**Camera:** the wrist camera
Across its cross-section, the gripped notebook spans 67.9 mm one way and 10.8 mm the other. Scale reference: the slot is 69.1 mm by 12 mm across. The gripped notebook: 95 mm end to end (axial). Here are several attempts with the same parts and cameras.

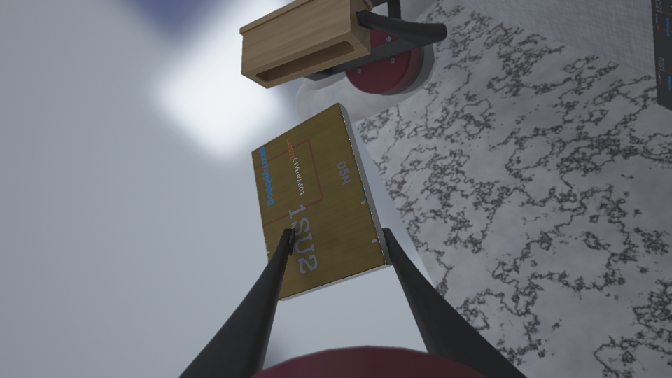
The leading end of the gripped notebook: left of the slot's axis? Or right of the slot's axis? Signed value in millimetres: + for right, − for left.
-3
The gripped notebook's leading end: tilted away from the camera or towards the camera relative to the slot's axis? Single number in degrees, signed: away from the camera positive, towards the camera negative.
14
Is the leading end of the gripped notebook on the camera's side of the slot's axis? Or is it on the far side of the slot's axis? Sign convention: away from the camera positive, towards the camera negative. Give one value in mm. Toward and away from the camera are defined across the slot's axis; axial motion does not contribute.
10
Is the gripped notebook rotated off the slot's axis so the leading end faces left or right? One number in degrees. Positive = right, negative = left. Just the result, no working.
-11
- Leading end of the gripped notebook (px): x=296, y=131
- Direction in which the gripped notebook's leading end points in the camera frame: [-0.23, -0.89, 0.39]

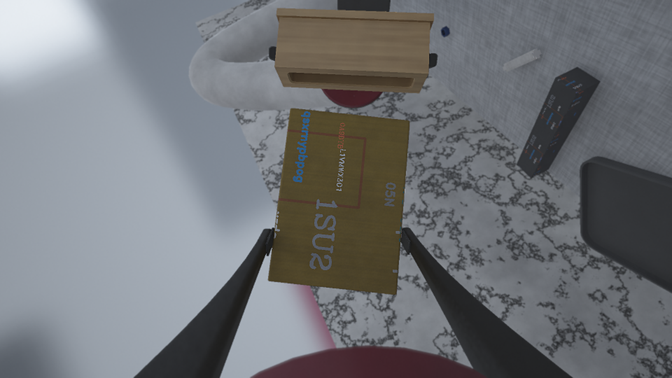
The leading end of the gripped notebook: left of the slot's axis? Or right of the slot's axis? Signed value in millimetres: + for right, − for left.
1
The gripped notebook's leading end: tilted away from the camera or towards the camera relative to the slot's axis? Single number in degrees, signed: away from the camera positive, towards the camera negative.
0
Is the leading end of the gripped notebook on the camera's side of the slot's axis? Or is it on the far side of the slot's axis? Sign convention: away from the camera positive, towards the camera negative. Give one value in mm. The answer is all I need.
7
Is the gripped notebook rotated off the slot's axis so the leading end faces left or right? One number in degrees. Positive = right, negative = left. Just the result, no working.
2
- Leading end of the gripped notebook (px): x=349, y=117
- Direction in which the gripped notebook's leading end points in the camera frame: [0.11, -0.98, 0.14]

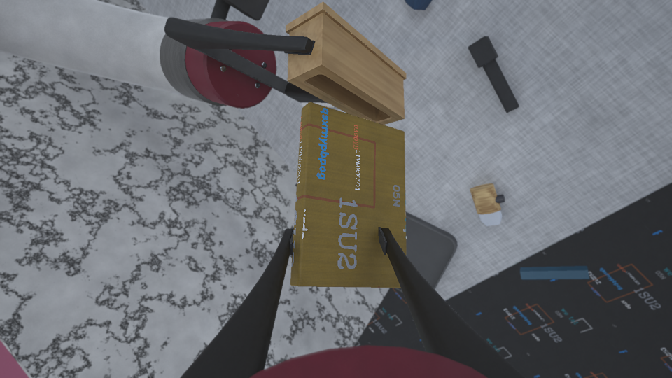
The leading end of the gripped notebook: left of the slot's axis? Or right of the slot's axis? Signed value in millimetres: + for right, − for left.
2
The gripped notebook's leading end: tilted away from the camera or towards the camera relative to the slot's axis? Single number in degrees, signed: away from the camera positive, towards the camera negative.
2
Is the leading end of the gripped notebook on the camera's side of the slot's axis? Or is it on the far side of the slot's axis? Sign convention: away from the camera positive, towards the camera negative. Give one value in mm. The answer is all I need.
3
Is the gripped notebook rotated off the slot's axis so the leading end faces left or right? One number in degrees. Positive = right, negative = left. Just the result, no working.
1
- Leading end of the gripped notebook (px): x=356, y=120
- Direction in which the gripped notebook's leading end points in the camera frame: [0.03, -0.97, 0.24]

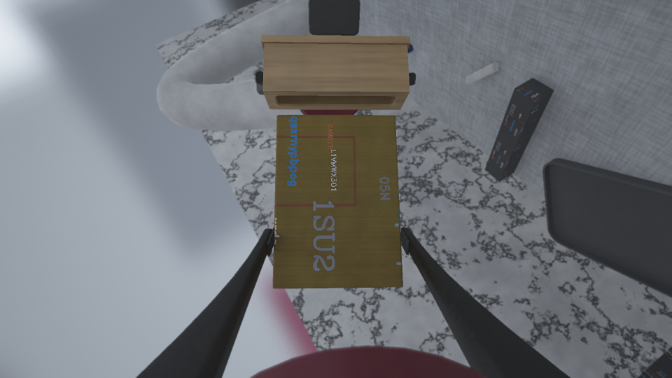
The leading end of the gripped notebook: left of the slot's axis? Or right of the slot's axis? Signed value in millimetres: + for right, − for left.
0
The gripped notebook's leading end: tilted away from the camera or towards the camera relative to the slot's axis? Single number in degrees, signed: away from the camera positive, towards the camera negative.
0
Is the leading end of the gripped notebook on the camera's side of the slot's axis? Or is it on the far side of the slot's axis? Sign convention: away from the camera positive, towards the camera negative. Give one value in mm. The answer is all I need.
0
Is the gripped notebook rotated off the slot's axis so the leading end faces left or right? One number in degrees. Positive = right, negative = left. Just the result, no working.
0
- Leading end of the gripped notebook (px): x=336, y=118
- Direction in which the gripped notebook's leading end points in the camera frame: [-0.01, -0.98, 0.19]

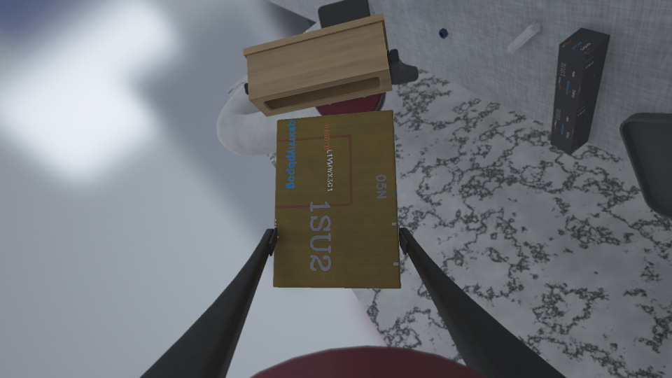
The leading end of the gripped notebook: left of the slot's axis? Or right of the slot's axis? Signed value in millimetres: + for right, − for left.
6
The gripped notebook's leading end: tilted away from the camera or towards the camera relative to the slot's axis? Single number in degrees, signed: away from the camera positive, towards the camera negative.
-3
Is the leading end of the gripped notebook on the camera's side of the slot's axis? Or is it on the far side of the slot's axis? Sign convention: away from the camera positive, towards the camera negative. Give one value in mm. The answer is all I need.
1
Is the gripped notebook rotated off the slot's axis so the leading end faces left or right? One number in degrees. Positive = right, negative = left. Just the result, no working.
5
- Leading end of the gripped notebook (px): x=334, y=118
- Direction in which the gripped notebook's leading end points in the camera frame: [-0.01, -0.98, 0.19]

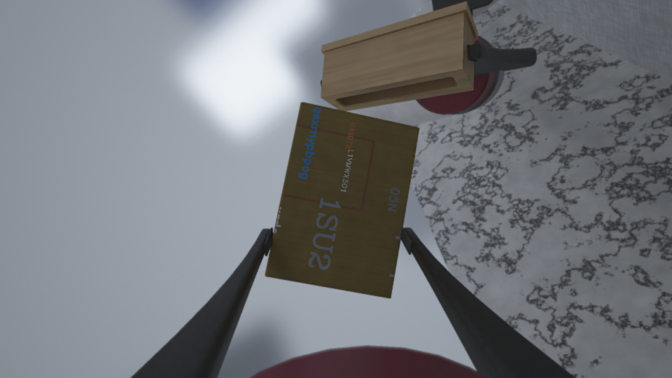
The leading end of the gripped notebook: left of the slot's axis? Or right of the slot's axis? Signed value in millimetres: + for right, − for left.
-17
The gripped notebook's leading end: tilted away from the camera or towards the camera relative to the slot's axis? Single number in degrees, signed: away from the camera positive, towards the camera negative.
-2
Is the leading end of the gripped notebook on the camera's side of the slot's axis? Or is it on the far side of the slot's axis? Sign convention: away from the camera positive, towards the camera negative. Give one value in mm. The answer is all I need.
2
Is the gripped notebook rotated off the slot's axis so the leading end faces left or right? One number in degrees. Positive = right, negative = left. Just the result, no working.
7
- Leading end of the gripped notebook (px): x=359, y=117
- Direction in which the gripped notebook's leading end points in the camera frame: [0.19, -0.98, 0.10]

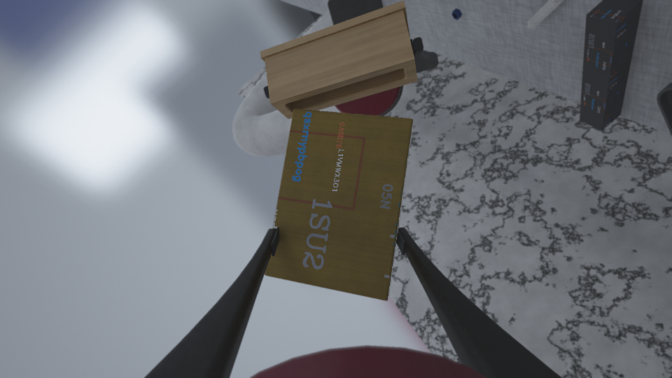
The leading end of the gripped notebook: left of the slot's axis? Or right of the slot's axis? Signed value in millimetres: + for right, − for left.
2
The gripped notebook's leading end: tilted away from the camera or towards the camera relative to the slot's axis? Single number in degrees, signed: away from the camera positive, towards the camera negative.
-6
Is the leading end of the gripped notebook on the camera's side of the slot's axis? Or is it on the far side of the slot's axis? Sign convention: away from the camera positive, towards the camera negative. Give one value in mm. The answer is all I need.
2
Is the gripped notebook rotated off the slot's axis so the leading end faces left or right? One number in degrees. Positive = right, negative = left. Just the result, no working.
19
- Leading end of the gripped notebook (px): x=352, y=116
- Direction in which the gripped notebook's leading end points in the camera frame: [0.16, -0.98, 0.09]

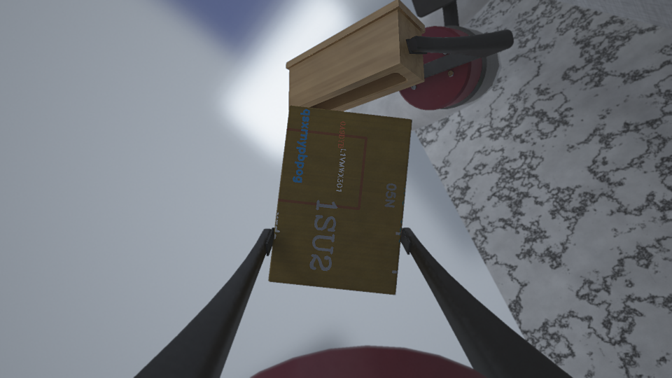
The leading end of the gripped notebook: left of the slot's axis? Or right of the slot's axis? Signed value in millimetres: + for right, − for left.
0
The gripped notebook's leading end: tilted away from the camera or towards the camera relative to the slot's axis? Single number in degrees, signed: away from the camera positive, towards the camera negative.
-6
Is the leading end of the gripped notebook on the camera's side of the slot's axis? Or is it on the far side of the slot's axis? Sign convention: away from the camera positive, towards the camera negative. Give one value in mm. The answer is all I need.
-5
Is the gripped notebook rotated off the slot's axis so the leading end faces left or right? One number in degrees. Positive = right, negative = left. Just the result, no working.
7
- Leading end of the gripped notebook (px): x=350, y=114
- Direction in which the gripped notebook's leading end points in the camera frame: [0.11, -0.99, 0.07]
